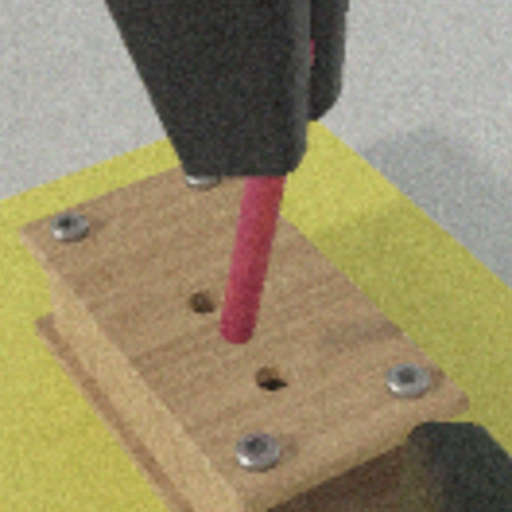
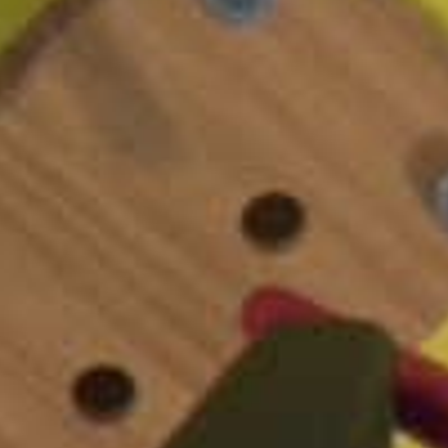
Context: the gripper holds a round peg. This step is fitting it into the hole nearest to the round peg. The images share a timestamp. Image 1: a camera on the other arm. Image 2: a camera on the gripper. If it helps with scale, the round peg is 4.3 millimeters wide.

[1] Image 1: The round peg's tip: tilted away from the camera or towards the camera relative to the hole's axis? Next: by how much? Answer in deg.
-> away, 13 degrees

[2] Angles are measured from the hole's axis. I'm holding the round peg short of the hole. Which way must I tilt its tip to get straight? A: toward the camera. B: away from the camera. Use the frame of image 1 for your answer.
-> A

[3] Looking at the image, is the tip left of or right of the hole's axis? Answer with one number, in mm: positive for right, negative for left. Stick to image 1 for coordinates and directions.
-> -4

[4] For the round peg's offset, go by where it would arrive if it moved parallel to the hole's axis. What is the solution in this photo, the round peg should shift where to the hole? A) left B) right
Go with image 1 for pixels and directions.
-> B

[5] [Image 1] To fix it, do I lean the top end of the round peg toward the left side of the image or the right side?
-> Left side

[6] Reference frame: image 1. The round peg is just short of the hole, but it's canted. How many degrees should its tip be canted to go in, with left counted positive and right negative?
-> -8°

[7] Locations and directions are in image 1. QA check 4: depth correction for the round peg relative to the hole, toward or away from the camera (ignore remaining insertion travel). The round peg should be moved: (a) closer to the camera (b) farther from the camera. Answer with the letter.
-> a

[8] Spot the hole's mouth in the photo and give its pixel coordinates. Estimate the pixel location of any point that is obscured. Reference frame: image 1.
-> [272, 377]

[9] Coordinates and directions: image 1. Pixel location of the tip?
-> [236, 329]

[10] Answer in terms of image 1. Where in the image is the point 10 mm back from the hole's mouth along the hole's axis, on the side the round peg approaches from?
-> [270, 315]

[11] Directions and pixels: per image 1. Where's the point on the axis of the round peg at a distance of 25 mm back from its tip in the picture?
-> [262, 194]

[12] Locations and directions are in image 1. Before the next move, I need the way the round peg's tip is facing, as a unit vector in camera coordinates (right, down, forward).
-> [-0.13, 0.54, 0.83]

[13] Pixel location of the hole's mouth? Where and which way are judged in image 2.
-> [273, 223]

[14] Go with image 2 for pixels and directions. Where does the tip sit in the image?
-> [271, 317]

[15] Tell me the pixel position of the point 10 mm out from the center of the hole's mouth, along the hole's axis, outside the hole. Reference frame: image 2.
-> [283, 269]

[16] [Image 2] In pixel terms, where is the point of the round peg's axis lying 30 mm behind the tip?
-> [402, 388]

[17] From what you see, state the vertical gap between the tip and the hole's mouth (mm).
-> 6 mm

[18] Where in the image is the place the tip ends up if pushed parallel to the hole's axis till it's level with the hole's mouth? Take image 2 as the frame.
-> [265, 286]

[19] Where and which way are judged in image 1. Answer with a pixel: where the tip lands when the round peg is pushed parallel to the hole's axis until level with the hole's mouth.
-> [238, 368]

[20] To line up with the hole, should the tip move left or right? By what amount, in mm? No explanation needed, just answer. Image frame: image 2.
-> right, 1 mm

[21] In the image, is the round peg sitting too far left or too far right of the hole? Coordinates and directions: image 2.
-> Left
